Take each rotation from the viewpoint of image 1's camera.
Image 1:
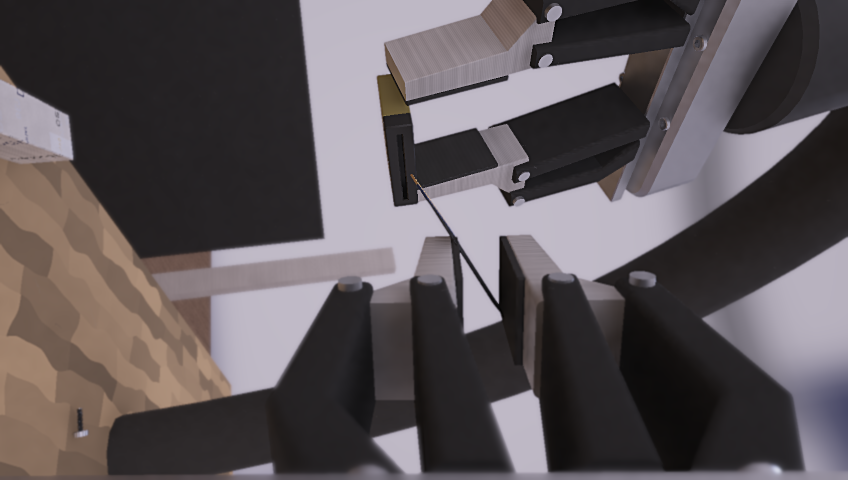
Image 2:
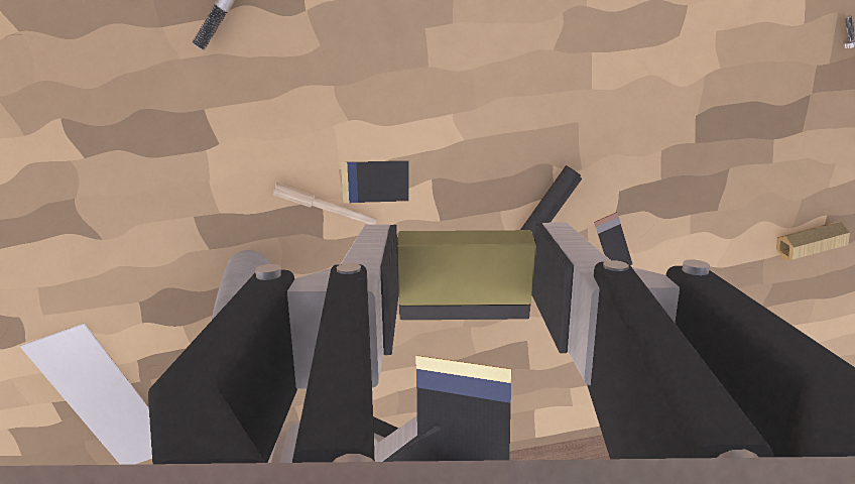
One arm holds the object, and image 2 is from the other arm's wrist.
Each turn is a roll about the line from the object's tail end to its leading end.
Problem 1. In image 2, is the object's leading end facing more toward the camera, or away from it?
toward
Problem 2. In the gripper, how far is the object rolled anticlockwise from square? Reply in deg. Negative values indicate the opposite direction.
20.7
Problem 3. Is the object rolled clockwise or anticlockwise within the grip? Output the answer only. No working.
anticlockwise
